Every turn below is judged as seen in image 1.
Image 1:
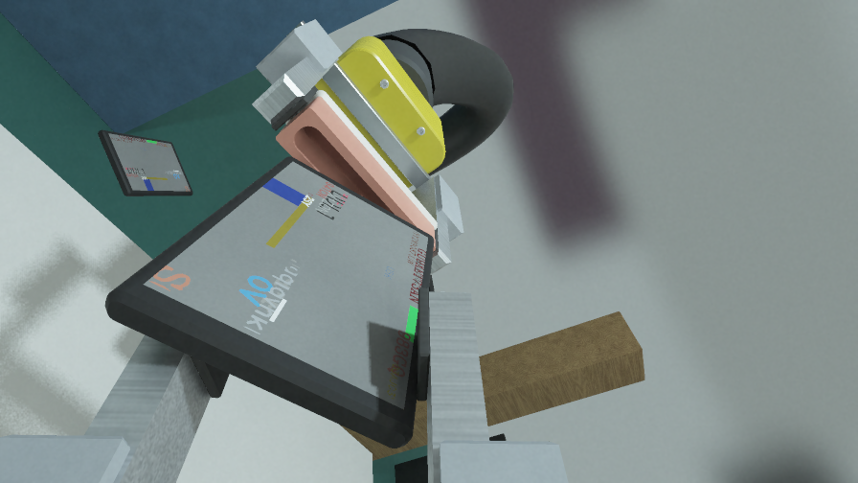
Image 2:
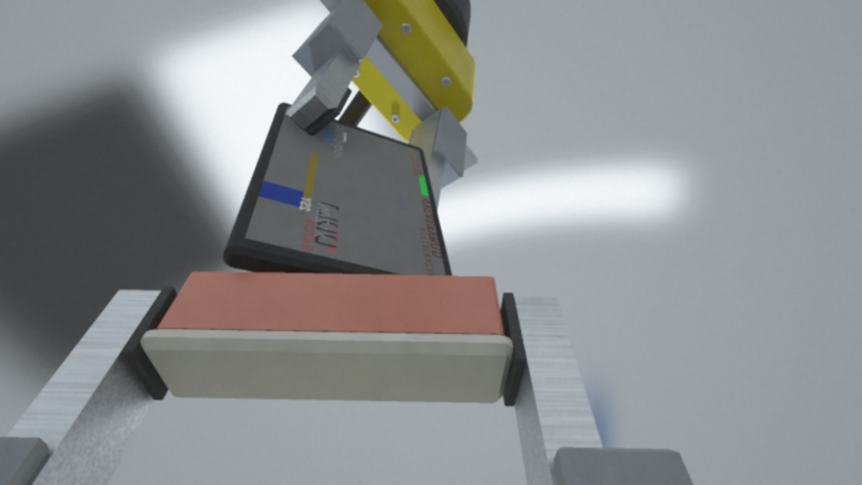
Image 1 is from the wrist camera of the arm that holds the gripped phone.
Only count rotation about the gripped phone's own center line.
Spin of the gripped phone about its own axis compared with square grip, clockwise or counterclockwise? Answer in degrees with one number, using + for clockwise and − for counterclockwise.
29
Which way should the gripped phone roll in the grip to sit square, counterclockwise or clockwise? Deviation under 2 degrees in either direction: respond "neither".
Counterclockwise
